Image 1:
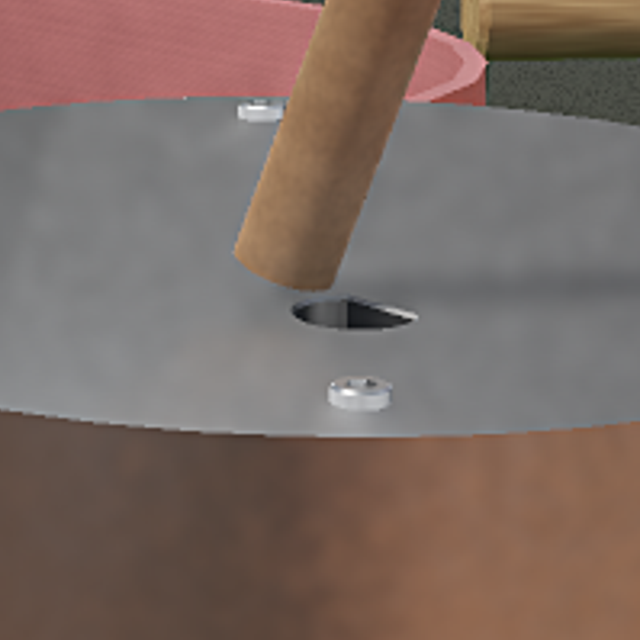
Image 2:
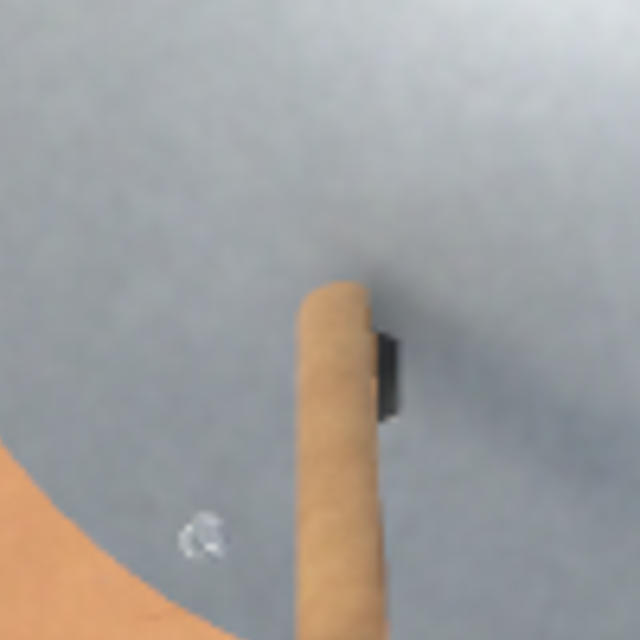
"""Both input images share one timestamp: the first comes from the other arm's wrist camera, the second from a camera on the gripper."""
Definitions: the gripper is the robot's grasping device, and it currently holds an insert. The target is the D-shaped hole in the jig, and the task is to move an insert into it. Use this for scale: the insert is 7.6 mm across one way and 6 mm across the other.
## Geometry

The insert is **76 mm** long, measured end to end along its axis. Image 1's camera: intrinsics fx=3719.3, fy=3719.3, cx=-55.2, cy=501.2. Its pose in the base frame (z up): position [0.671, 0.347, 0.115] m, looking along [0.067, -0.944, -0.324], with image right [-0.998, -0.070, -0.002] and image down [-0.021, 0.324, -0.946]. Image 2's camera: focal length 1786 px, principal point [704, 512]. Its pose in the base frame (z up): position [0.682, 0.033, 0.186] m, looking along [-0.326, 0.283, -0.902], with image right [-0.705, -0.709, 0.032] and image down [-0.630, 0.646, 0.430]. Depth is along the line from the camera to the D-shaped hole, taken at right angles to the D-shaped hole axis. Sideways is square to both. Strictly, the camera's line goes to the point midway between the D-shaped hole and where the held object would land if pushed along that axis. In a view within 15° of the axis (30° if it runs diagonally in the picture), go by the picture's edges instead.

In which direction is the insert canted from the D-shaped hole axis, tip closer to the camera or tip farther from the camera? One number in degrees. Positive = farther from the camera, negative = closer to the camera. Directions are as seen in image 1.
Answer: 6.0
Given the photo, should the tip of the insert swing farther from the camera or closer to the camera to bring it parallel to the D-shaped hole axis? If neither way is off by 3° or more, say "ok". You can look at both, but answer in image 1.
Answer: closer
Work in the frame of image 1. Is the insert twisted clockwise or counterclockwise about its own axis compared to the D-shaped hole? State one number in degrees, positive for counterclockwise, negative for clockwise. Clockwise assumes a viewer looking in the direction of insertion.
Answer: 2.2
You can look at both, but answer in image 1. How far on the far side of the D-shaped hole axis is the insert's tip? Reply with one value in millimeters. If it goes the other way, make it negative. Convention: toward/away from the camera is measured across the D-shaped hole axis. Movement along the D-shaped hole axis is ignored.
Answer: 3.5
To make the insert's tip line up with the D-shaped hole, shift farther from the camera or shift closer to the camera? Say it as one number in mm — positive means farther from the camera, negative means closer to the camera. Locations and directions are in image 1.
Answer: -3.5
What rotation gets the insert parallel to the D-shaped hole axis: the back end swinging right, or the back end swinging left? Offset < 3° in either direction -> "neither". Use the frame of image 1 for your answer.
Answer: left
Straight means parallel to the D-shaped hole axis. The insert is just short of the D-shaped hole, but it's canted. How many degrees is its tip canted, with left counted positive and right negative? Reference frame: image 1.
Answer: +17.7°
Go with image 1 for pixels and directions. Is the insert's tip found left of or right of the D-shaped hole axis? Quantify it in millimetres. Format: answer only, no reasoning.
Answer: left, 5.2 mm
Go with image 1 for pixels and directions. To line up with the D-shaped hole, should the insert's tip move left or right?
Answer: right
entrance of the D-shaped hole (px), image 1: [354, 312]
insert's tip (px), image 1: [283, 266]
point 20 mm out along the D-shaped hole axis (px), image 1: [364, 36]
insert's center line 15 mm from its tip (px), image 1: [353, 79]
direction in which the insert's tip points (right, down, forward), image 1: [-0.29, 0.85, 0.43]
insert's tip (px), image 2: [344, 319]
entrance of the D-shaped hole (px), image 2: [366, 378]
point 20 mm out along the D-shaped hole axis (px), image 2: [329, 473]
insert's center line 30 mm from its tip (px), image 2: [352, 566]
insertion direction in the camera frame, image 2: [-0.03, -0.43, 0.90]
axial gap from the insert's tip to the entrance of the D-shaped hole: 2.3 mm
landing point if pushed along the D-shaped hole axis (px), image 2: [348, 310]
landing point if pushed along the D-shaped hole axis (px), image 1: [282, 297]
